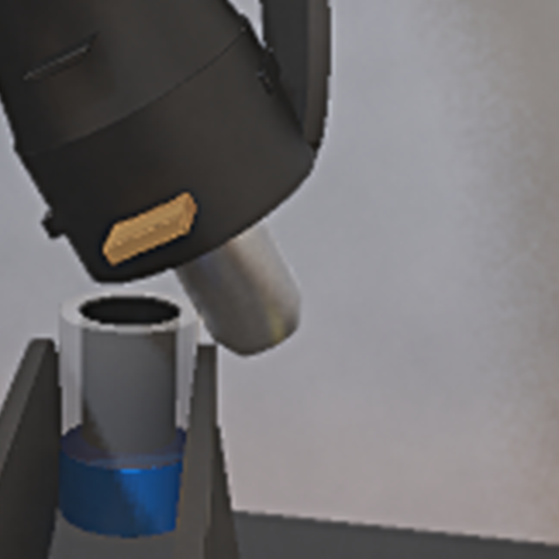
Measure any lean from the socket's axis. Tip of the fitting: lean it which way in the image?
Left
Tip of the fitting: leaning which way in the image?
Right
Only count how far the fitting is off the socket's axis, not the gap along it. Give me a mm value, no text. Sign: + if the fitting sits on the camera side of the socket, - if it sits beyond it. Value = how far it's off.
13.3
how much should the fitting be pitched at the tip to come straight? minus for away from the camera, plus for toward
+5°
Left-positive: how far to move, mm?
14.7 mm
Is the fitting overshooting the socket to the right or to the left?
right
